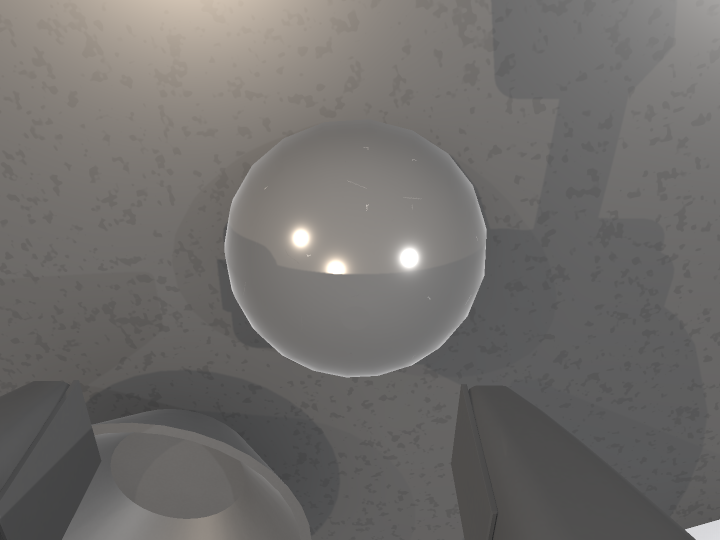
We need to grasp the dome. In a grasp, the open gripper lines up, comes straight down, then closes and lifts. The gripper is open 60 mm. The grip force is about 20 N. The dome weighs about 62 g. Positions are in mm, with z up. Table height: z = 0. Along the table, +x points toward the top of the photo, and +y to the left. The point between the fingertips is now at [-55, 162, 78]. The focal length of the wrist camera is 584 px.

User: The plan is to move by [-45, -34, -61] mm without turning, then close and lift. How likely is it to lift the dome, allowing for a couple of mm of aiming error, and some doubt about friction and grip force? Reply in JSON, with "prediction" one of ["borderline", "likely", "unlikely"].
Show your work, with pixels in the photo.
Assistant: Open fingertips: [324, 388] and [528, 390]
Their height above the table: 17 mm
Way in: a finger hits the dome at [323, 371].
Answer: {"prediction": "unlikely"}

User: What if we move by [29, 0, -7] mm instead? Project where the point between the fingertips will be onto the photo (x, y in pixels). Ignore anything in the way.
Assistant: [266, 245]

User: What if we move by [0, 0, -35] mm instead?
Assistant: [294, 308]

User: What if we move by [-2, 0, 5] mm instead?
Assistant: [270, 452]

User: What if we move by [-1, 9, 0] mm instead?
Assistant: [220, 429]

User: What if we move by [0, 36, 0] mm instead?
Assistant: [54, 423]
